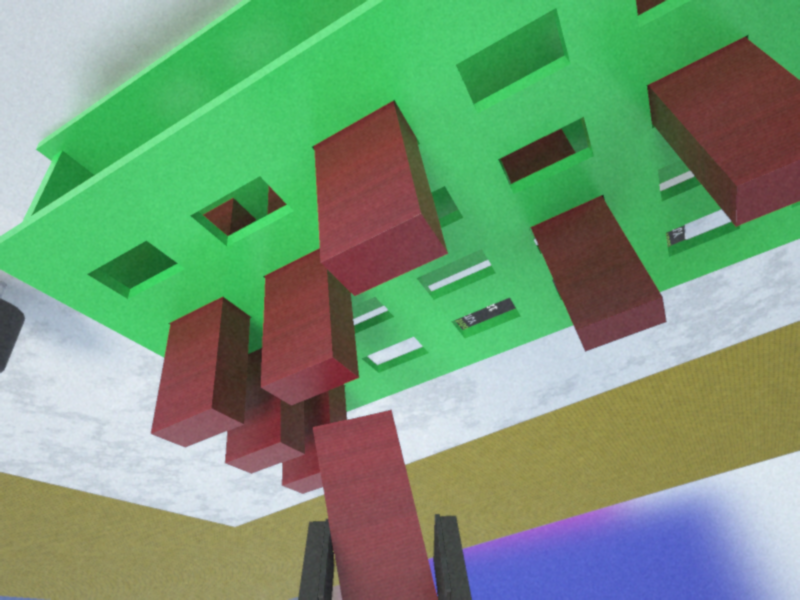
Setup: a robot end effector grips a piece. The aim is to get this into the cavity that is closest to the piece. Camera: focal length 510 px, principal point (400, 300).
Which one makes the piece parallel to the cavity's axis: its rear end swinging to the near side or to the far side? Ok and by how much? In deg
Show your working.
If it were straight, the piece would be seen about 64° from end-on
It's seen about 76° from end-on
Its rear end leans 76 - 64 = 12° to the far side, so its leading end points to the near side
=> 12 degrees to the near side

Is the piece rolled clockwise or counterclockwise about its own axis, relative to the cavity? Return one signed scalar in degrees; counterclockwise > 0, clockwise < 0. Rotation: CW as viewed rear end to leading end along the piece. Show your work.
Across its leading end, its midline runs from (314, 432) to (390, 415)
Matched to the cavity, that would run from (320, 436) to (386, 411)
So it's rolled about 29° clockwise
=> -29

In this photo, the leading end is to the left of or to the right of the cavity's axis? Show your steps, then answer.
Leading end at (353, 424), cavity at (356, 319)
Gap along the axis ≈ 33.2 mm
Pushed straight in, it lands at (342, 307)
Its miss has a component of 12.4 px left
Scale that way ≈ 3.78 px/mm
Offset = 12.4 / 3.78 = 3.3 mm
=> Left

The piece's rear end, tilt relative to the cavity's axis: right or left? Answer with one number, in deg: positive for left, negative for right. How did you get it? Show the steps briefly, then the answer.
Leading end at (353, 424)
30 mm back along its center line: (384, 574)
If it were straight, that would be at (366, 574)
The difference has a component of 17.9 px right
At about 5.33 px/mm, that's 17.9 / 5.33 = 3.4 mm
Its rear end leans asin(3.4 / 30) = 7° that way, so its leading end points left
=> -7

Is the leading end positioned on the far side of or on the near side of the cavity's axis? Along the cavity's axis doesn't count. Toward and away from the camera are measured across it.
Near side

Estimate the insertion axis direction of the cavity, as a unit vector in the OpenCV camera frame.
[-0.14, -0.77, 0.63]

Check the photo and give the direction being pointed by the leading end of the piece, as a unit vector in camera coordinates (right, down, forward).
[-0.24, -0.87, 0.44]
